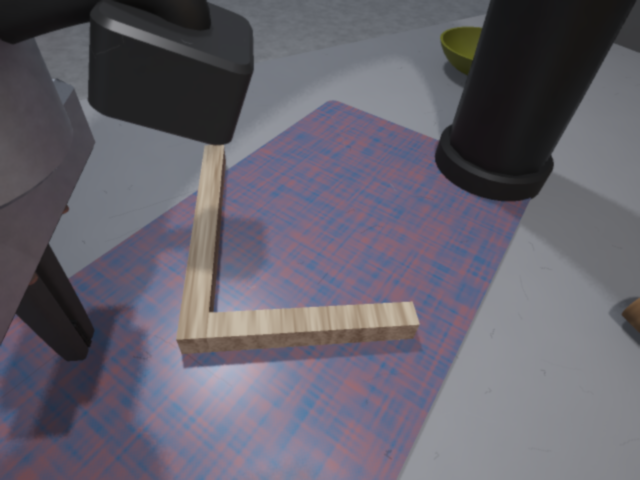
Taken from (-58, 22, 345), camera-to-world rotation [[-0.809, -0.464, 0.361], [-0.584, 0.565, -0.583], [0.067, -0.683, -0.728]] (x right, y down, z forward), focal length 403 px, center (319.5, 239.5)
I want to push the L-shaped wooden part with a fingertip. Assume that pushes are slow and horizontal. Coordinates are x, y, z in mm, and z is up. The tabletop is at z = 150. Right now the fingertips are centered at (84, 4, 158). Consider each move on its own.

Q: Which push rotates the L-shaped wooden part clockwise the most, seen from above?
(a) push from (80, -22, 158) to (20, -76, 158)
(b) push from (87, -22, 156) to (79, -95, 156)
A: (b)

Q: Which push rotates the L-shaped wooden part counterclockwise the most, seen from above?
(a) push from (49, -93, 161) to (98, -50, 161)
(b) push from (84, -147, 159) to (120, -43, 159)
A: (b)

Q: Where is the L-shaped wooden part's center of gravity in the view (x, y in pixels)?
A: (245, 263)

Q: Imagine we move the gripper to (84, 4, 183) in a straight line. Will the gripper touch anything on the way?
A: No.

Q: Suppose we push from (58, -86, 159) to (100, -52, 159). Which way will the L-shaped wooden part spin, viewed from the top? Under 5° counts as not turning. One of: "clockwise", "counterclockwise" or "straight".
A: straight

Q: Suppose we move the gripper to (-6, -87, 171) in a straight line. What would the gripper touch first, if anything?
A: The L-shaped wooden part

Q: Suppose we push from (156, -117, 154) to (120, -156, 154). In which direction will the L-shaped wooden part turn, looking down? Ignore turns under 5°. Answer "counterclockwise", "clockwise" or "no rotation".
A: clockwise

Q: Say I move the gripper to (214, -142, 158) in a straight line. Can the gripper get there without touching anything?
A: Yes.

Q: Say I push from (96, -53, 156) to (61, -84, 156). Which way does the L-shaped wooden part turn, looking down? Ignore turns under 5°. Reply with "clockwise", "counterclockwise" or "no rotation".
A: no rotation

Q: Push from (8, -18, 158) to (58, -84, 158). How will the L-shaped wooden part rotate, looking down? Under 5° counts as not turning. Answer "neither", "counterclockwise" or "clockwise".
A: neither

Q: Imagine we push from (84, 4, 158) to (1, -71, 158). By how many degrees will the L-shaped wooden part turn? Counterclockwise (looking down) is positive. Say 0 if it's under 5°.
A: 33

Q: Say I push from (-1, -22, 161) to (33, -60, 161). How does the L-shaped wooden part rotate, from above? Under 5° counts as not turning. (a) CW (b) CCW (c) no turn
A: c

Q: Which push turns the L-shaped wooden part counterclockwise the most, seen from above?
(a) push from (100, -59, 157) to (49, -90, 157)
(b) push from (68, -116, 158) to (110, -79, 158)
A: (b)

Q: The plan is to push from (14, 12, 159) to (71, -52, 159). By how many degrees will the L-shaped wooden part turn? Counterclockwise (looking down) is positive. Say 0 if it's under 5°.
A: -20

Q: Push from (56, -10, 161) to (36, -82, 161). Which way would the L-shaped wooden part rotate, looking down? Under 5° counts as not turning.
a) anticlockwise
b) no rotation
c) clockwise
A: a

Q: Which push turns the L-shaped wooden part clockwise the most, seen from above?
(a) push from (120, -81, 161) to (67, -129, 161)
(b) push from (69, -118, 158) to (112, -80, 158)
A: (a)

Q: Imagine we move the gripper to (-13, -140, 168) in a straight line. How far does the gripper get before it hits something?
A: About 43 mm
